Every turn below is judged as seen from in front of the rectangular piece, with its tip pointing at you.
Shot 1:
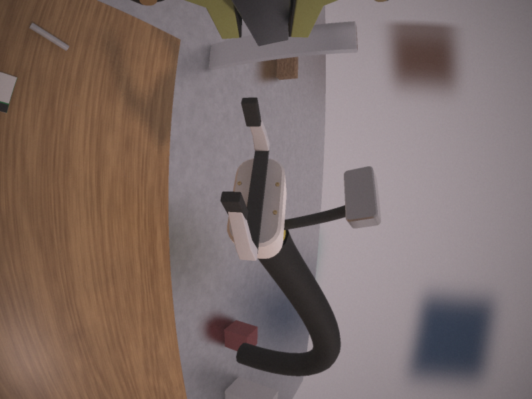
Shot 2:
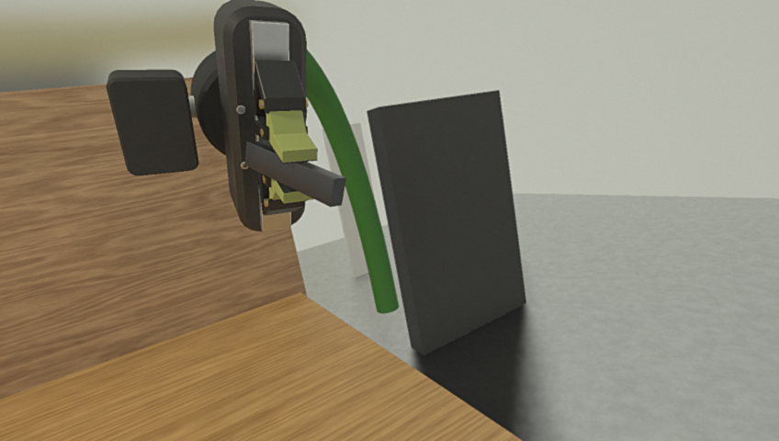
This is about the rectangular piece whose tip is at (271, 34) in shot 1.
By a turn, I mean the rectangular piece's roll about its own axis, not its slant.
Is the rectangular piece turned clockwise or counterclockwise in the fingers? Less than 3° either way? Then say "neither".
Clockwise
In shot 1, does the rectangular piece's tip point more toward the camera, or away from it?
Away
